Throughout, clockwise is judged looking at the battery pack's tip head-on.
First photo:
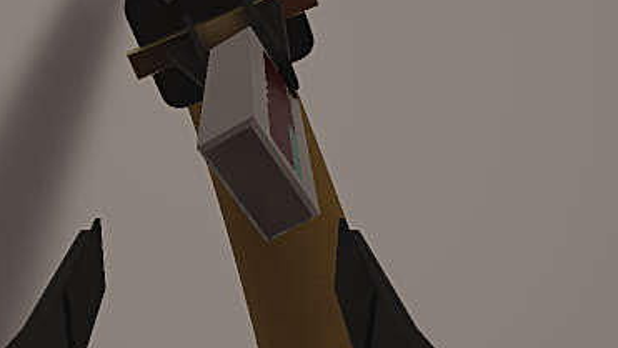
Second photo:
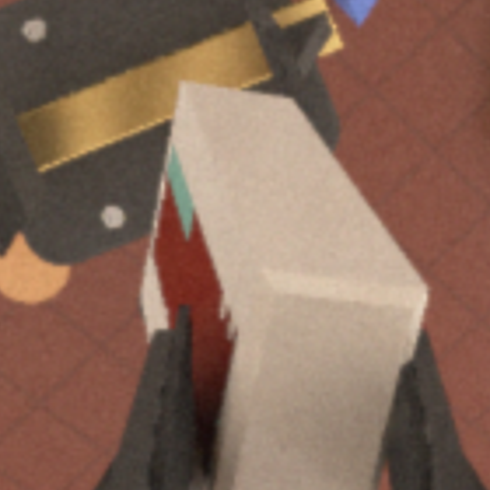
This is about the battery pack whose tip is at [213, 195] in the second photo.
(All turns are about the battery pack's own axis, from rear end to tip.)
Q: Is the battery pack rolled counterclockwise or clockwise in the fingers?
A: Counterclockwise
